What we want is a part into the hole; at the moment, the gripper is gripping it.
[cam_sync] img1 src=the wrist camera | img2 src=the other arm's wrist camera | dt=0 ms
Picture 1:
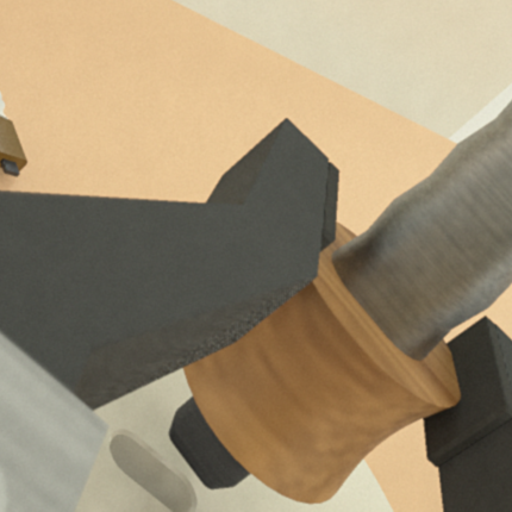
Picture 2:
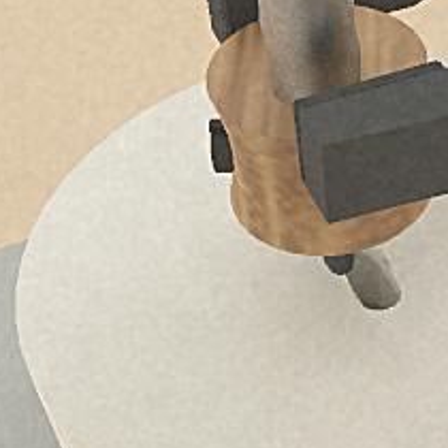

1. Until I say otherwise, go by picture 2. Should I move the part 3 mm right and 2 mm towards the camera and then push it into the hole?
No. Twist the part 23° counterclockwise, as seen from its tail end. Then make that move, and slide it straight in.
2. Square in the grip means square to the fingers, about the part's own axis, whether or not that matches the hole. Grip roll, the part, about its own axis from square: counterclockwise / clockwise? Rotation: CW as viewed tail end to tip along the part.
Clockwise
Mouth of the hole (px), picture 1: (153,472)
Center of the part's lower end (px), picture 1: (193,457)
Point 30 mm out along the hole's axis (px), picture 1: (347,309)
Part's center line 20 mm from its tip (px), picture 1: (318,354)
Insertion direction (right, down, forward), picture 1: [-0.69, 0.66, 0.30]
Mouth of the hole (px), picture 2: (369,274)
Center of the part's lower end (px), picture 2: (341,251)
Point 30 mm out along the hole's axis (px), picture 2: (347,87)
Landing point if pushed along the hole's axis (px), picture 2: (343,267)
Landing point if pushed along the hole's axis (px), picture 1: (175,472)
